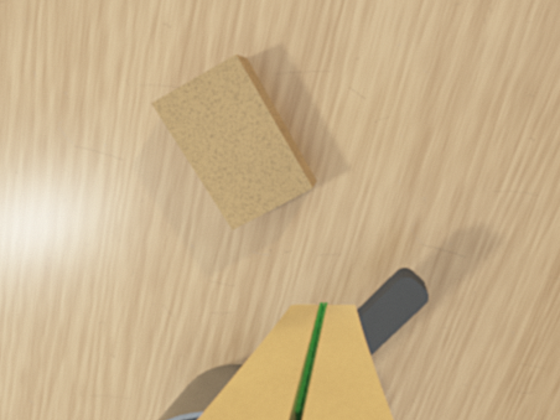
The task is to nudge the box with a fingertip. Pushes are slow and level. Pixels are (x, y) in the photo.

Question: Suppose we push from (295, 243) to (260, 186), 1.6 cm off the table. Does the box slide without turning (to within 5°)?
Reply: Yes
